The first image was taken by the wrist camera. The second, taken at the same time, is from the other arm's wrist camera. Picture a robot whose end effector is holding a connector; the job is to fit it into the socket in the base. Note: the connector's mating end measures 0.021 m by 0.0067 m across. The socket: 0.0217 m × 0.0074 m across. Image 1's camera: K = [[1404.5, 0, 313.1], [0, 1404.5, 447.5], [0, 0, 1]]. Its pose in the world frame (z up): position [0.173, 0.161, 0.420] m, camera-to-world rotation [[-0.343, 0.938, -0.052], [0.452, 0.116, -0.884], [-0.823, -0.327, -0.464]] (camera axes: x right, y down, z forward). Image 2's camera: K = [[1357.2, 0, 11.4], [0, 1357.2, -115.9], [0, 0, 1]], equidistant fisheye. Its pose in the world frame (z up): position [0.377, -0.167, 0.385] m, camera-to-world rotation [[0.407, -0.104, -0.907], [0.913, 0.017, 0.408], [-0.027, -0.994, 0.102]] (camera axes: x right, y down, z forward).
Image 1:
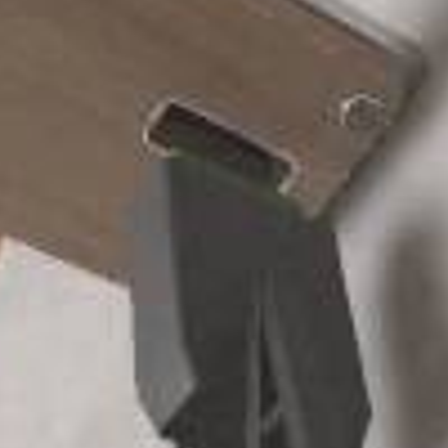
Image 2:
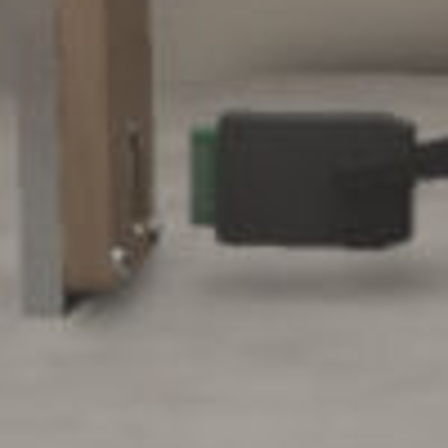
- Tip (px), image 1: (228, 191)
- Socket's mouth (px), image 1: (221, 152)
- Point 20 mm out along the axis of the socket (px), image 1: (233, 233)
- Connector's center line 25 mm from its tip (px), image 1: (245, 316)
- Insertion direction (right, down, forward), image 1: [-0.12, -0.69, 0.71]
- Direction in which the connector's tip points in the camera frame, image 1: [-0.12, -0.75, 0.65]
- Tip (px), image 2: (193, 175)
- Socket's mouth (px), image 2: (137, 179)
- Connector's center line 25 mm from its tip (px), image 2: (311, 179)
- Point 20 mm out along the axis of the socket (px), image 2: (231, 178)
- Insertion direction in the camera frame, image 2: [-0.96, 0.05, 0.27]
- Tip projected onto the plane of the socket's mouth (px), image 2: (138, 176)
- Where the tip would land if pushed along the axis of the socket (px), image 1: (222, 144)
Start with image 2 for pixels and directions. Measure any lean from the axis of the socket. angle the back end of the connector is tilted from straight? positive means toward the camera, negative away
+3°
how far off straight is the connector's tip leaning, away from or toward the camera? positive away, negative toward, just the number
+3°
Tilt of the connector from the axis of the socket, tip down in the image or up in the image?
Up
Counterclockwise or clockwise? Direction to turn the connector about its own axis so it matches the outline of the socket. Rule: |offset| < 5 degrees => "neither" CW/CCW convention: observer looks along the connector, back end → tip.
neither
